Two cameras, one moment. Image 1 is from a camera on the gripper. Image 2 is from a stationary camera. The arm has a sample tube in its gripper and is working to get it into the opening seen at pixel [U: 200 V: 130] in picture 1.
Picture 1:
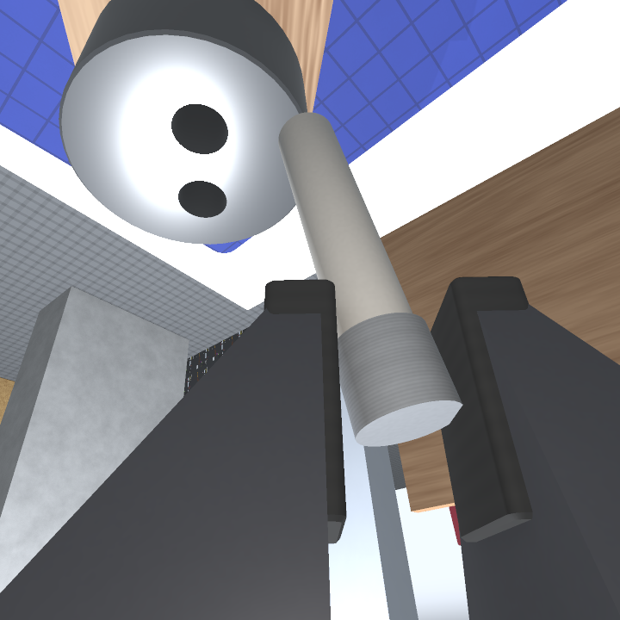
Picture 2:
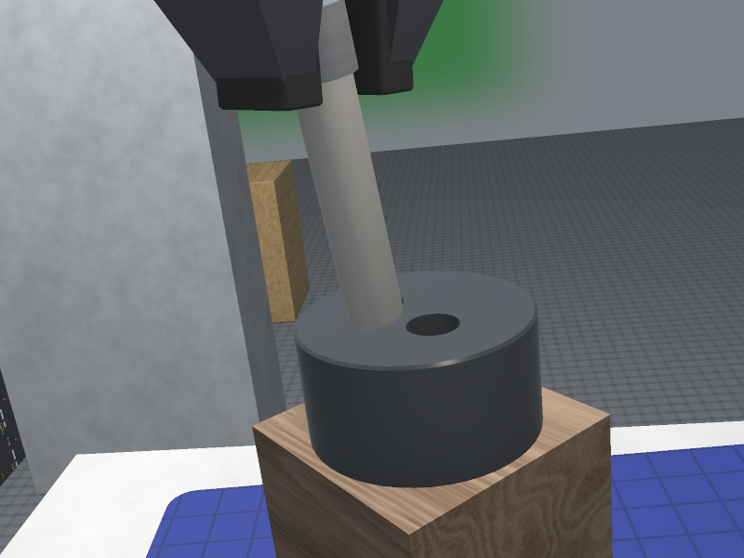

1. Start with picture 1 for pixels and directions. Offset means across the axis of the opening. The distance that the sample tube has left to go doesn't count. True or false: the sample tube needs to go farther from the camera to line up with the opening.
True

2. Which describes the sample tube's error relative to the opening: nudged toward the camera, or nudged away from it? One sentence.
It's nudged toward the camera.

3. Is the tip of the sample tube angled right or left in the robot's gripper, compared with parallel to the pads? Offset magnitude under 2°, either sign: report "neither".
left

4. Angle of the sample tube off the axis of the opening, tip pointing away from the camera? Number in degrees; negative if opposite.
1
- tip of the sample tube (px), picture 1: x=305, y=136
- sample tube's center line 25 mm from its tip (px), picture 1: x=334, y=216
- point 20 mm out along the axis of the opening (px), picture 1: x=193, y=186
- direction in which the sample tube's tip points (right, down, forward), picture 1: [-0.21, -0.80, 0.56]
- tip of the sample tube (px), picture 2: x=376, y=316
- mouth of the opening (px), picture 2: x=432, y=324
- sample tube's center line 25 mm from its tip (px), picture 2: x=351, y=207
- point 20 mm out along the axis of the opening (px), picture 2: x=425, y=244
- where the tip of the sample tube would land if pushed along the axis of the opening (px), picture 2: x=382, y=369
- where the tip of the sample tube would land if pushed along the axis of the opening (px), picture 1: x=301, y=104
